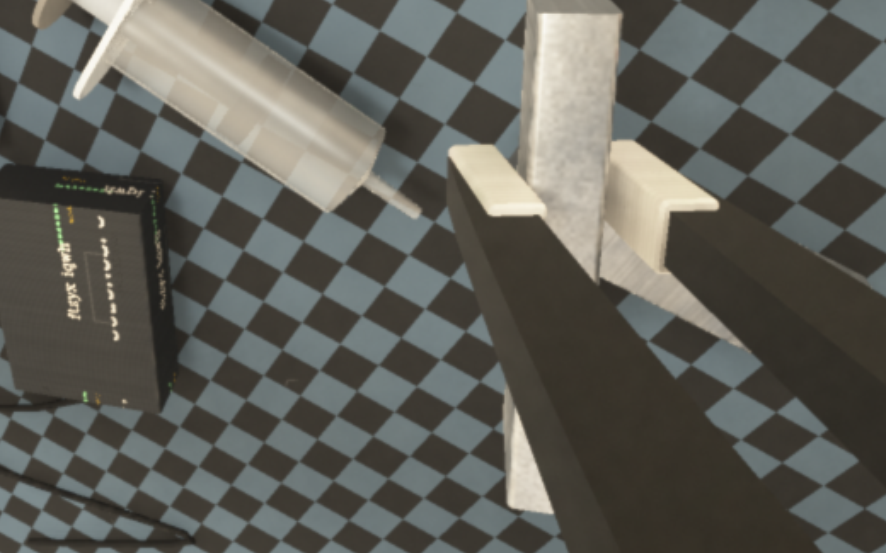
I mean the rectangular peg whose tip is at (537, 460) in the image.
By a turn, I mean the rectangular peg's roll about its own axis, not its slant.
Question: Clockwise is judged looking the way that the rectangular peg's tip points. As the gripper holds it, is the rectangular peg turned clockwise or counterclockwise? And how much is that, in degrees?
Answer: clockwise, 13°

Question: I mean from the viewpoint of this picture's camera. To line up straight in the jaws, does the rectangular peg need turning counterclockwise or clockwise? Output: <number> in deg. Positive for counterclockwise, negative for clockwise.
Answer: +13

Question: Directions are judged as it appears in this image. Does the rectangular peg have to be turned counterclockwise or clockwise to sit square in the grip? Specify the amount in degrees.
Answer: counterclockwise, 13°
